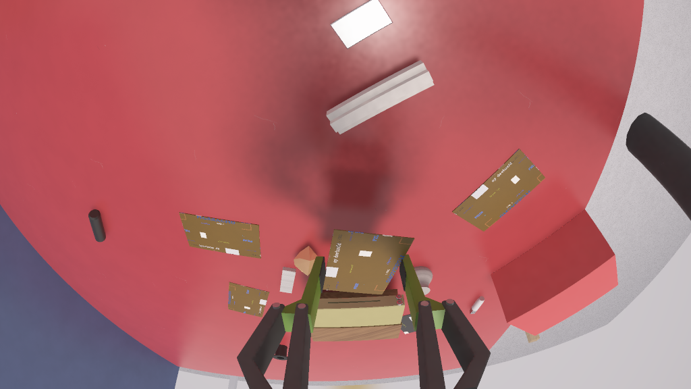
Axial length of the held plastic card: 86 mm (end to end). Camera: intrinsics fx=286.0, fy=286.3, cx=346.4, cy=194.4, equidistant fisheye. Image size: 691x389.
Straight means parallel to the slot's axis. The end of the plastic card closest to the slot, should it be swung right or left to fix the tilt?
It should be swung right.
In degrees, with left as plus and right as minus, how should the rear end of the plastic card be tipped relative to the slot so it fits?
+12°
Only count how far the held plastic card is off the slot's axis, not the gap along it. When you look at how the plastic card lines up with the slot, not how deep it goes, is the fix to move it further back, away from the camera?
Yes
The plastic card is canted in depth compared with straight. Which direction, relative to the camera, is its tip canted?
Away from the camera
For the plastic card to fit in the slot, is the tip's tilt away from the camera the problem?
Yes
